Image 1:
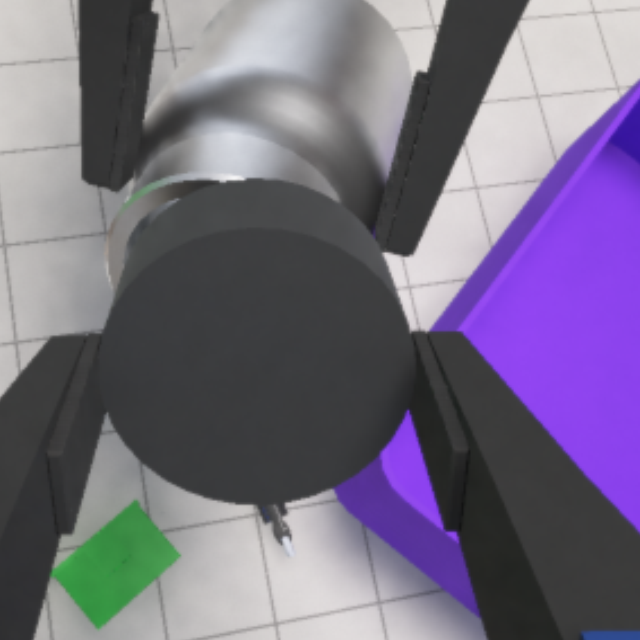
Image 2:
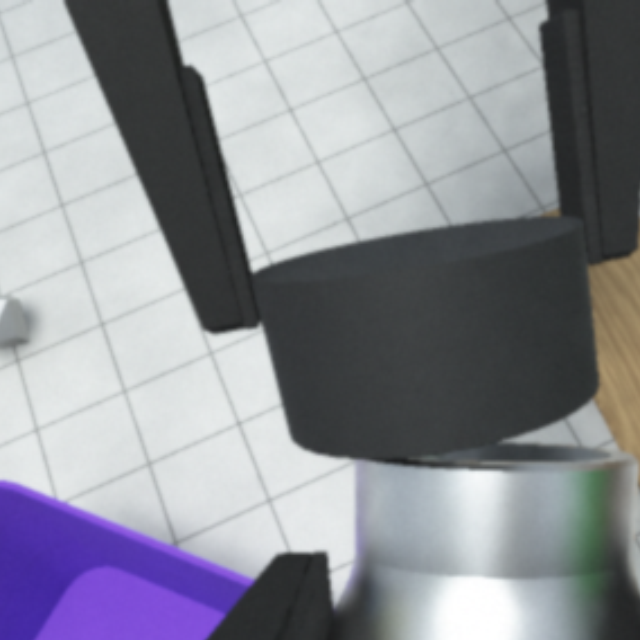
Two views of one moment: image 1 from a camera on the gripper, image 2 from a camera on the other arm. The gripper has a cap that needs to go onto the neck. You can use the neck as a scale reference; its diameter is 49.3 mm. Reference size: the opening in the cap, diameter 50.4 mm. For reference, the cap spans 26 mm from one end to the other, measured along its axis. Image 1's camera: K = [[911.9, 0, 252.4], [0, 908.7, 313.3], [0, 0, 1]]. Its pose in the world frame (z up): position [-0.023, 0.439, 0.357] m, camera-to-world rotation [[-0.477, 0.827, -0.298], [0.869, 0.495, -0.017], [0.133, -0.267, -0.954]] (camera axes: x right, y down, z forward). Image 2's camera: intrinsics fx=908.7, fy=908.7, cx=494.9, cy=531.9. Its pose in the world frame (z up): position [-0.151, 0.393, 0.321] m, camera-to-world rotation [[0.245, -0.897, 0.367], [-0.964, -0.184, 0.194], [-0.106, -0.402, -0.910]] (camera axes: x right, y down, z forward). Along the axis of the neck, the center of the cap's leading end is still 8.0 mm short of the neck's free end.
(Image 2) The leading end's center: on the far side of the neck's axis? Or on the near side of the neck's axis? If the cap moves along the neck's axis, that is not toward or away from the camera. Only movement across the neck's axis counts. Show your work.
Image 2: leading end at (444, 404), neck at (496, 451)
Image 1: leading end at (256, 310), neck at (219, 282)
Let g be the gap along the axis, d the offset away from image 2's camera, and s the offset to the right in image 2
s ≈ -9.2 mm
In image 2 it looks 7.8 mm out along the axis: 1.0 g + 0.08 d = 7.8
In image 1 it looks 2.1 mm out along the axis: 0.62 g + 0.77 d + 0.16 s = 2.1
Solving: g = 7.9 mm, d = -1.8 mm
Final answer: Near side
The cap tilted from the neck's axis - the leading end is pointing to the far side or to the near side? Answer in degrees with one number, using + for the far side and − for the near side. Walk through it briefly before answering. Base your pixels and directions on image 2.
If it were straight, the cap would be seen about 88° from end-on
It's seen about 75° from end-on
Its back end leans 88 - 75 = 13° to the near side, so its leading end points to the far side
Final answer: 13
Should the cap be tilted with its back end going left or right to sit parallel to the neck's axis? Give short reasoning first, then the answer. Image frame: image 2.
Leading end at (444, 404)
20 mm back along its center line: (423, 285)
If it were straight, that would be at (446, 283)
The difference has a component of 21.5 px left
At about 6.07 px/mm, that's 21.5 / 6.07 = 3.5 mm
Its back end leans asin(3.5 / 20) = 10° that way, so its leading end points right
Final answer: Right
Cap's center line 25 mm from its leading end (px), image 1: (256, 373)
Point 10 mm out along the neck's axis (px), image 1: (206, 312)
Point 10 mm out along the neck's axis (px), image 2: (498, 393)
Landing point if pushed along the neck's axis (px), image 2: (444, 450)
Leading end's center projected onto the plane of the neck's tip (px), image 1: (264, 286)
